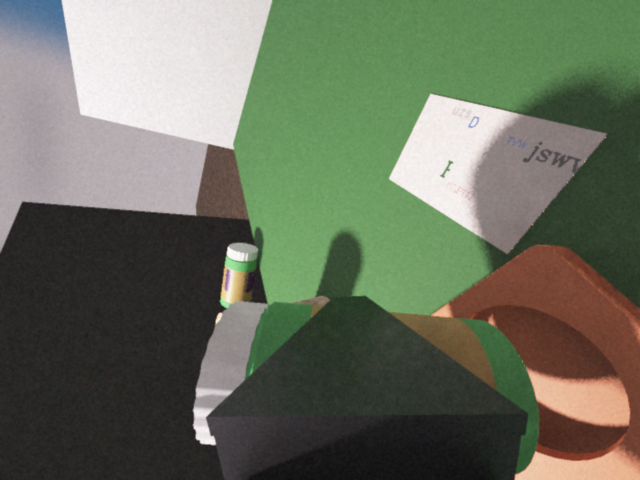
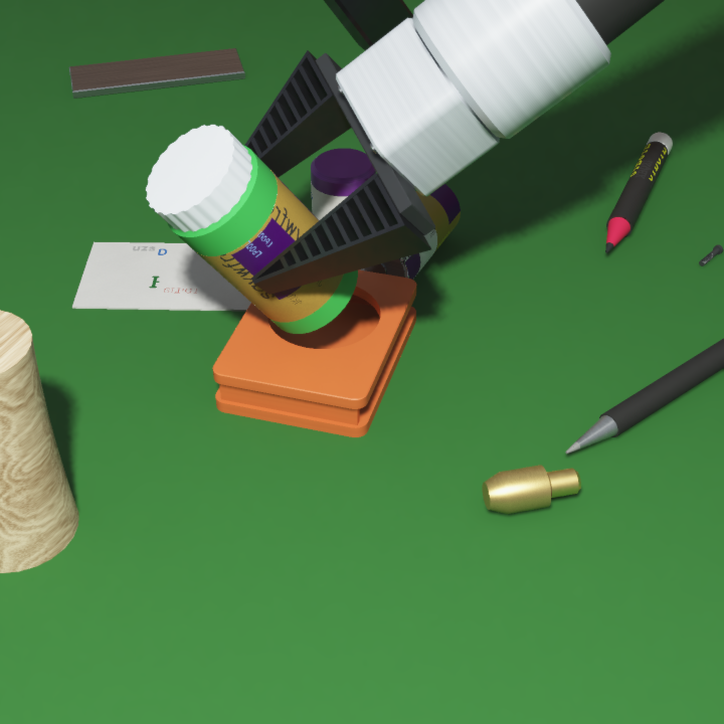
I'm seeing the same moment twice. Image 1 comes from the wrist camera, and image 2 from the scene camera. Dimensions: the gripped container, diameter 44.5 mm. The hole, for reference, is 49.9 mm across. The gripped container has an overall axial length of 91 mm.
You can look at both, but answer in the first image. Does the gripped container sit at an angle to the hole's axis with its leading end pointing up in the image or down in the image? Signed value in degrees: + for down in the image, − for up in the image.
+5
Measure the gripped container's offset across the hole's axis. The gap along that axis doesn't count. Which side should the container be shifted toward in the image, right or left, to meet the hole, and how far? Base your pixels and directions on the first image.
Right, 5 mm
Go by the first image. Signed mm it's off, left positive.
5 mm
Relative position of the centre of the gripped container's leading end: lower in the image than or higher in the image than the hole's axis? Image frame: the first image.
Lower
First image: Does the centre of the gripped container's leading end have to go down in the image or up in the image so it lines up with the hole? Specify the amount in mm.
Up, 2 mm
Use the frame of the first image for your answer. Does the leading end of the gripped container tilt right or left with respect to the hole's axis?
Right
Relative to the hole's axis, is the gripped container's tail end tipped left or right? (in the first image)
Left
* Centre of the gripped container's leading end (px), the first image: (489, 387)
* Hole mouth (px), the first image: (523, 375)
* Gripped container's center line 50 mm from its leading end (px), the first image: (344, 374)
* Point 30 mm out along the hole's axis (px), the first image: (484, 402)
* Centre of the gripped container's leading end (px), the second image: (316, 291)
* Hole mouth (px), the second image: (324, 314)
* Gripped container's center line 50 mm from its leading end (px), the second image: (250, 227)
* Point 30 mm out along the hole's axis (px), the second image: (322, 258)
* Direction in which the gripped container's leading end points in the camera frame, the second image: [0.51, 0.48, 0.71]
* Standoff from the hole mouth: 15 mm
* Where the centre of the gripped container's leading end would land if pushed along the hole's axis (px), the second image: (317, 320)
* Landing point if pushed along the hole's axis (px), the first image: (507, 375)
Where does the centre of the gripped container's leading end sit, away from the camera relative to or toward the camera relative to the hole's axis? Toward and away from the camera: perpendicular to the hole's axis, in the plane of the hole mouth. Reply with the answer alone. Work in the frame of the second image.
Toward
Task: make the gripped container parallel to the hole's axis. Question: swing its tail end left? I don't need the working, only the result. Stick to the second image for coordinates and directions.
No
